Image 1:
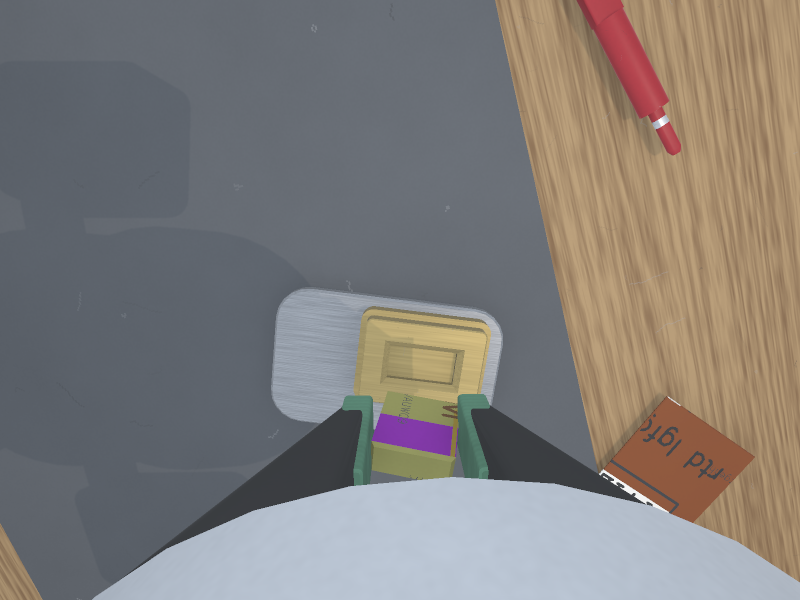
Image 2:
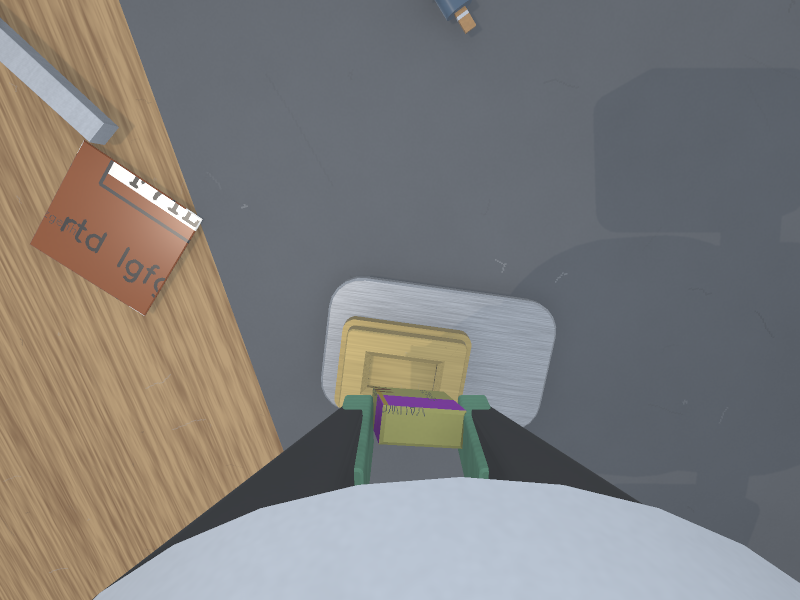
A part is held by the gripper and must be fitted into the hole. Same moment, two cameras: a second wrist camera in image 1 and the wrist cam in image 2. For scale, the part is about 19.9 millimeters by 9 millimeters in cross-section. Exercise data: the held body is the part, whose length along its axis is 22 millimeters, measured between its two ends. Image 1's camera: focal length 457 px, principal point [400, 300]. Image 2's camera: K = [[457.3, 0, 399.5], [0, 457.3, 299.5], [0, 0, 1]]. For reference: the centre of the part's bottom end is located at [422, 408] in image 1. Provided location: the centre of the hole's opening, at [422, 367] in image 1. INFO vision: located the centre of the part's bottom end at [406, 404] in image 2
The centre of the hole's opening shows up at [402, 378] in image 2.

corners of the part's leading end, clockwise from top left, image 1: [391, 392], [456, 404], [452, 425], [388, 413]
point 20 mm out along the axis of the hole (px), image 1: [425, 392]
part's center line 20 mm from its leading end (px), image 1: [411, 460]
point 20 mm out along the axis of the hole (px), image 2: [402, 404]
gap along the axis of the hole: 25 mm
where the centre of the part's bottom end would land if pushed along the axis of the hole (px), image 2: [405, 370]
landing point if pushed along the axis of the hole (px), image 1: [418, 374]
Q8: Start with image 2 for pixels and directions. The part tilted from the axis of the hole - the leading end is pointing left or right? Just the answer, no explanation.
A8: left
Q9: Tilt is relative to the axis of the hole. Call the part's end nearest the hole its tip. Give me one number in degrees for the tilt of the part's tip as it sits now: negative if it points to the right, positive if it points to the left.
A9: +10°
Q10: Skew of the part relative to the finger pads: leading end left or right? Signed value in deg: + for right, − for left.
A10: -10
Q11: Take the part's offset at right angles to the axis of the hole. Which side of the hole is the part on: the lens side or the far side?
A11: the lens side
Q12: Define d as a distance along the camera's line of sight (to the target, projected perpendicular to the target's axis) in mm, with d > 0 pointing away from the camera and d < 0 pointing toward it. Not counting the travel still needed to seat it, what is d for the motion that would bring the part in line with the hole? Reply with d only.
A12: 3
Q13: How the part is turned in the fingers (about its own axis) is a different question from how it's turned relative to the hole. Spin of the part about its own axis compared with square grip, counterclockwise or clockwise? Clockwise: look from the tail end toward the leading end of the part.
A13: clockwise
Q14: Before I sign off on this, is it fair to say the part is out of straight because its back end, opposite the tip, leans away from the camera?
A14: No
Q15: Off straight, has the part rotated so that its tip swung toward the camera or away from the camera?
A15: Away from the camera
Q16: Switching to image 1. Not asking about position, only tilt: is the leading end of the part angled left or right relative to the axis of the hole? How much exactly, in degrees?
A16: right, 11°
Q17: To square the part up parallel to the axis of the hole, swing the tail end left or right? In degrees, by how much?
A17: right, 11°
